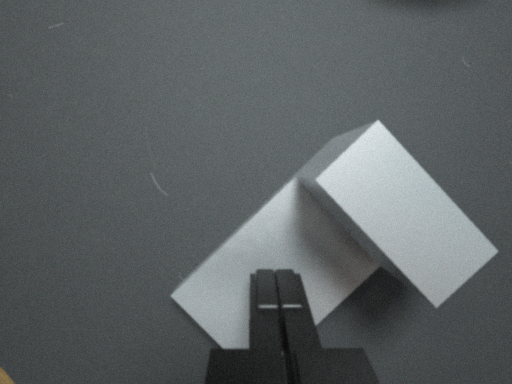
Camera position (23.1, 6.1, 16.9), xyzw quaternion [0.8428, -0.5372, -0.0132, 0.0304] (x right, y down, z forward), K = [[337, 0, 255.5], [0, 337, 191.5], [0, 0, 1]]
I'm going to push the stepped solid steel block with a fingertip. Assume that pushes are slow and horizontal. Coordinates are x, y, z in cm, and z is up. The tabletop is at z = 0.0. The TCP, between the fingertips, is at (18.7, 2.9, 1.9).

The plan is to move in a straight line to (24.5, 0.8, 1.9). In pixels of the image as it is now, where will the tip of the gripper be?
(373, 191)

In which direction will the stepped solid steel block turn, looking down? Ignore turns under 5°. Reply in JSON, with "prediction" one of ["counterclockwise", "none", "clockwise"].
{"prediction": "none"}
